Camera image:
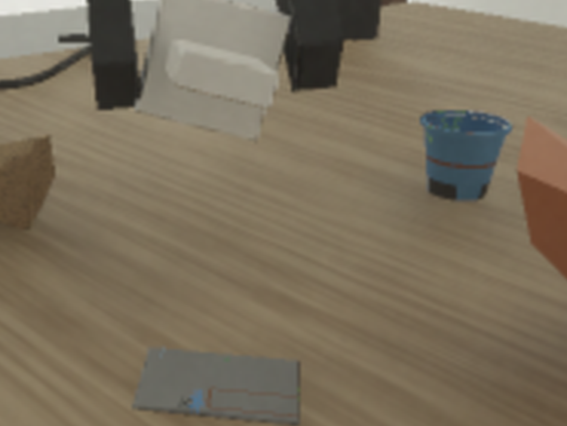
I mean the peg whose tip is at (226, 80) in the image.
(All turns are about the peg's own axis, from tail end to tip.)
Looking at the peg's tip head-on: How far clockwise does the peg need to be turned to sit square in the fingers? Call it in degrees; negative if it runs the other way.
-20

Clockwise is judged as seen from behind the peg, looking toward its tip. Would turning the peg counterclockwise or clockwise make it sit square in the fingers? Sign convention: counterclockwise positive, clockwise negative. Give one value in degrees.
-20
